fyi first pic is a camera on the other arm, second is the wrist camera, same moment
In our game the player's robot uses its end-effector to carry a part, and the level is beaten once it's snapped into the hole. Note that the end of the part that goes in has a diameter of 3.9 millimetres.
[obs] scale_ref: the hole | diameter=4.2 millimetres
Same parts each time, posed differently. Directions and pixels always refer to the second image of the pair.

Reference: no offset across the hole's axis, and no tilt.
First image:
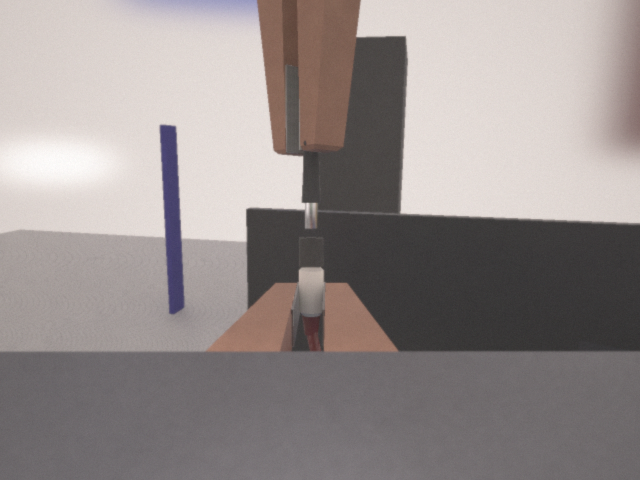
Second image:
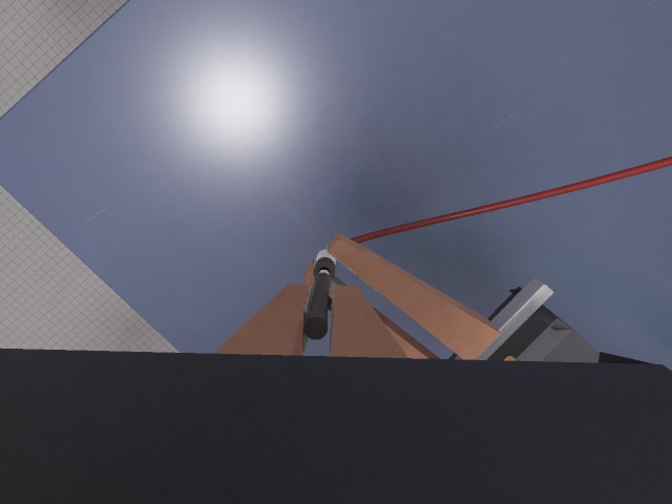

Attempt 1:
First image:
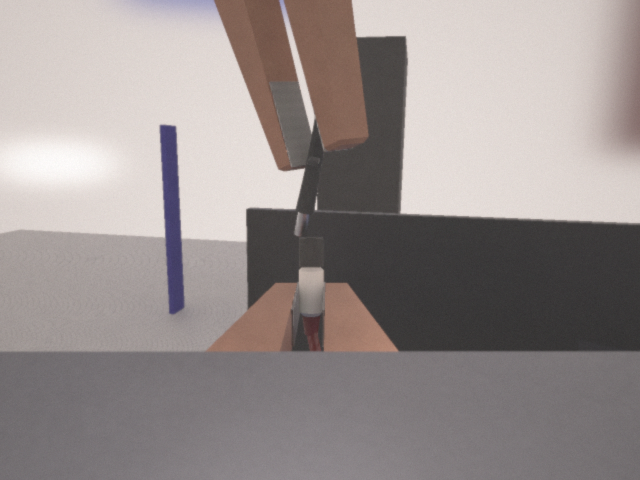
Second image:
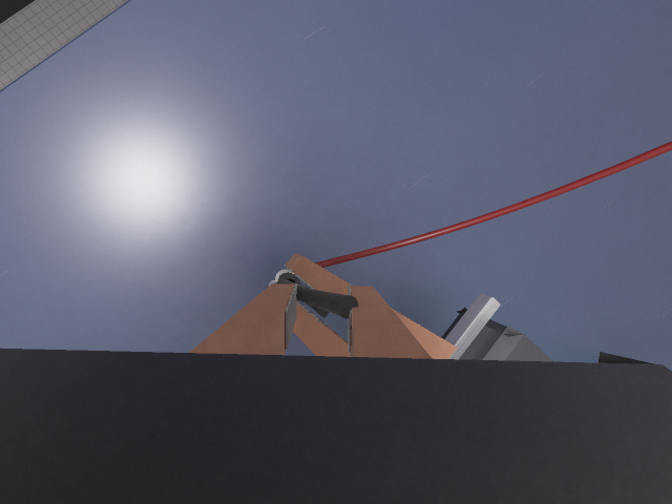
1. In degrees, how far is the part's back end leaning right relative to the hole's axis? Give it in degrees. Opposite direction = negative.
19
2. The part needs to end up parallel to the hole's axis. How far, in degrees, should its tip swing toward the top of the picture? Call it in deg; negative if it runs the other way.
-1
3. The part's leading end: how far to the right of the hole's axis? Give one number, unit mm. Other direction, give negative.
-5.5
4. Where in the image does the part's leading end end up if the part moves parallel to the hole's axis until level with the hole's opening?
(273, 285)

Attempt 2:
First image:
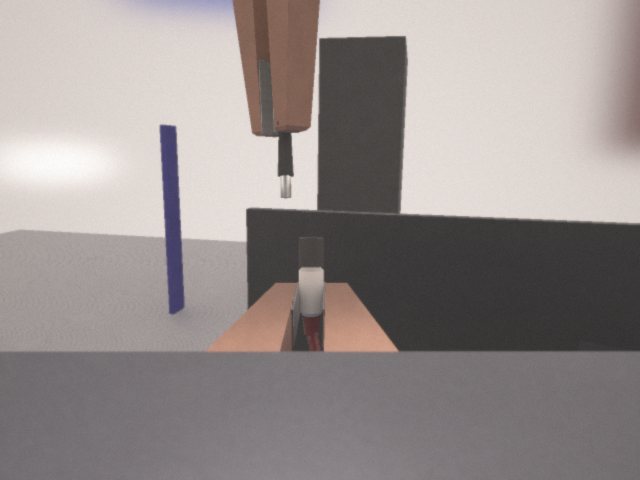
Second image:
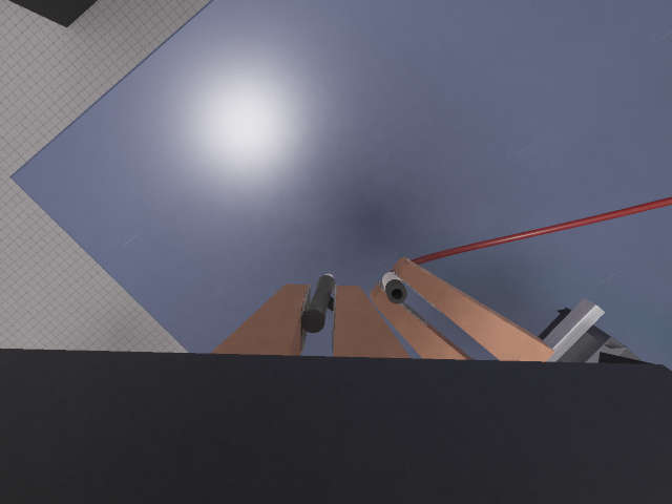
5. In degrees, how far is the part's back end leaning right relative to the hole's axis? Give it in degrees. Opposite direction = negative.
-3
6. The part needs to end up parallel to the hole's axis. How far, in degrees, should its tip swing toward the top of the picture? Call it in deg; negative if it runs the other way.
1
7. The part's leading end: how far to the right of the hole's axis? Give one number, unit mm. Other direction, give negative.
-25.5
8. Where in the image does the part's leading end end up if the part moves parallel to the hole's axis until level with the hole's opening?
(329, 271)

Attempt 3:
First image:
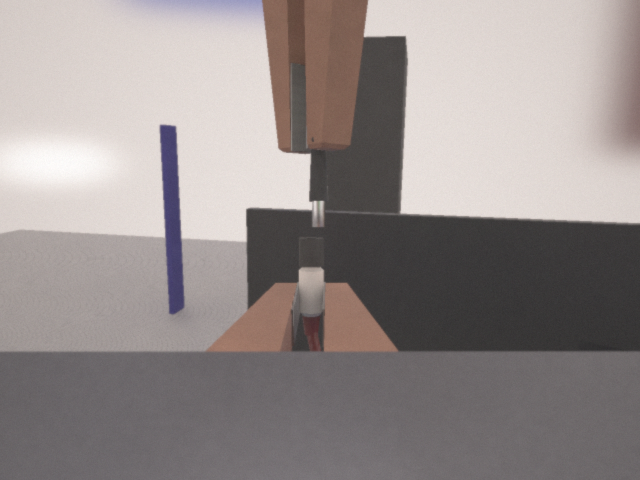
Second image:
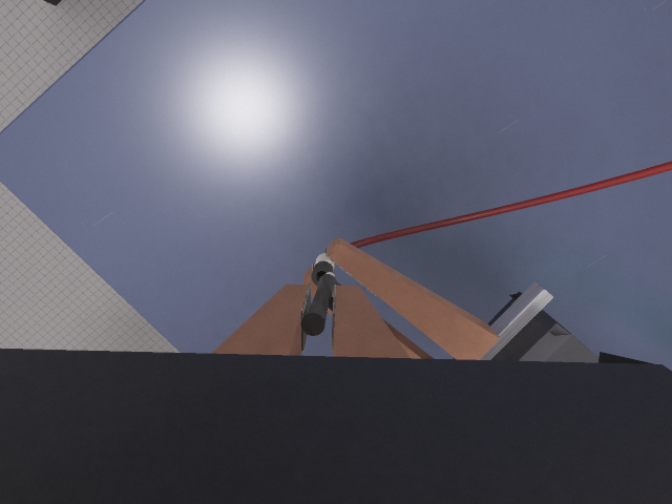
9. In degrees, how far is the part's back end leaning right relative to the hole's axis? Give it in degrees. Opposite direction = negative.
-2
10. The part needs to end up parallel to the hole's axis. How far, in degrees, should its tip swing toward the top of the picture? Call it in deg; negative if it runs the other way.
1
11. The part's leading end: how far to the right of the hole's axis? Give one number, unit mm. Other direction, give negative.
2.9
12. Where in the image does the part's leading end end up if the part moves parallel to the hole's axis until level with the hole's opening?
(330, 275)

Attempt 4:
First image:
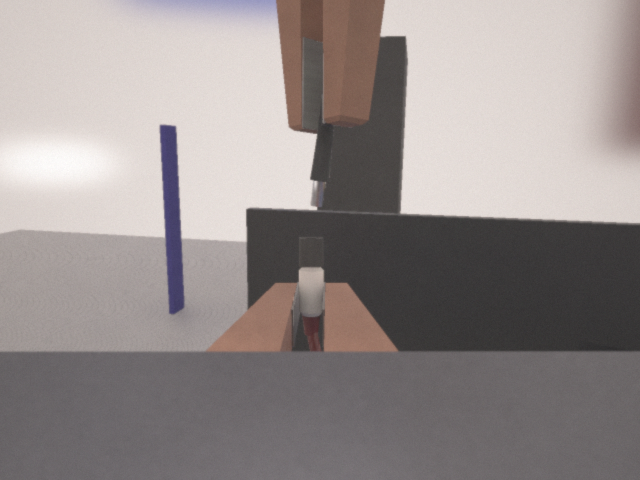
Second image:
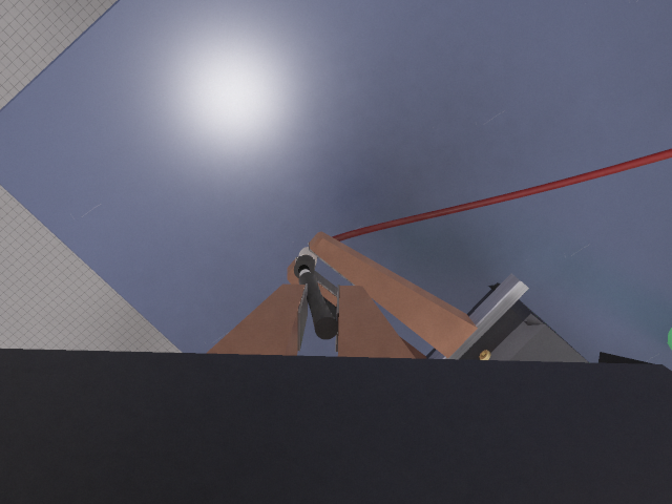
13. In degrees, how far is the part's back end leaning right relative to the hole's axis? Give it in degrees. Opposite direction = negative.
10
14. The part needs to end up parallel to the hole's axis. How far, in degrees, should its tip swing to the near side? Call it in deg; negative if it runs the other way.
3
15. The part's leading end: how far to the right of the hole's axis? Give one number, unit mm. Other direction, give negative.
0.9
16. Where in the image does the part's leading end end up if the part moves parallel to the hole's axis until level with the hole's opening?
(307, 267)
